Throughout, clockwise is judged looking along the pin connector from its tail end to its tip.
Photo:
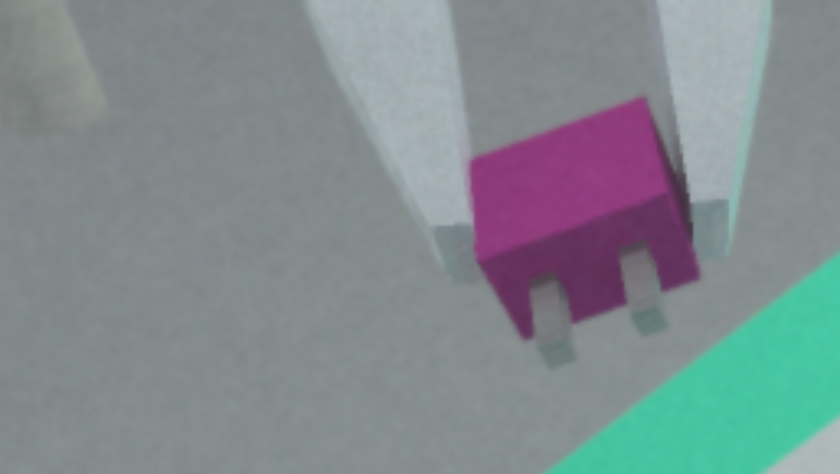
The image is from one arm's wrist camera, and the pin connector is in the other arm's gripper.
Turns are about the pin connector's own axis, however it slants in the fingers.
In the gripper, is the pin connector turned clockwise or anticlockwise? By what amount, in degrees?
Clockwise, 15°
